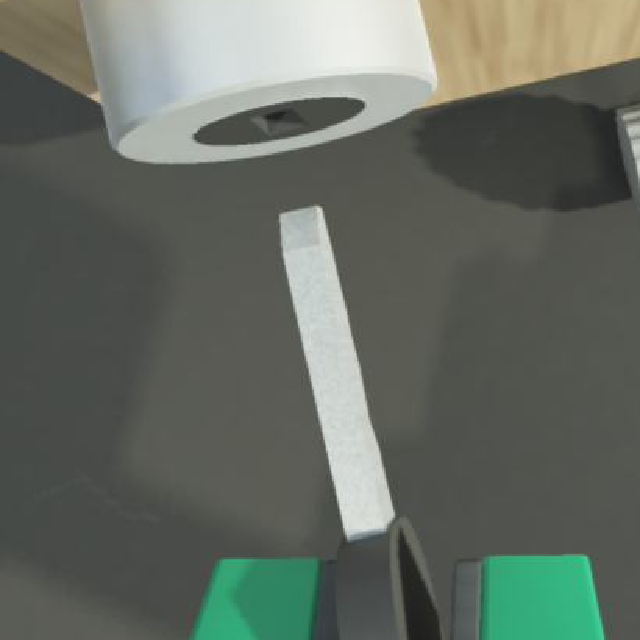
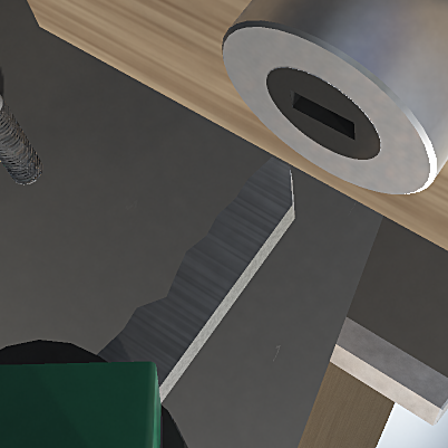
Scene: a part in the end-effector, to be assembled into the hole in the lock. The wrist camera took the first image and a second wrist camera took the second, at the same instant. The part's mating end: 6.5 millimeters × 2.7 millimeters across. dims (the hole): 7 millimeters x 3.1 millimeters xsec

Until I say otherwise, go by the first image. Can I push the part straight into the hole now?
Yes. It's lined up and straight, so slide it straight in.
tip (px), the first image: (300, 211)
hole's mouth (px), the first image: (280, 121)
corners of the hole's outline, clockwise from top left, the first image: (247, 118), (292, 107), (310, 125), (269, 134)
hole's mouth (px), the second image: (322, 114)
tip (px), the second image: (282, 169)
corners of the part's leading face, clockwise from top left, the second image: (271, 156), (290, 166), (292, 180), (274, 171)
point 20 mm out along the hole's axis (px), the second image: (195, 285)
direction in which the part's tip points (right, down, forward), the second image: [0.58, -0.74, 0.33]
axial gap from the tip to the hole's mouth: 0.7 cm
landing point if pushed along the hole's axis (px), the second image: (322, 114)
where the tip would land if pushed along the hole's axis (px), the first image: (280, 121)
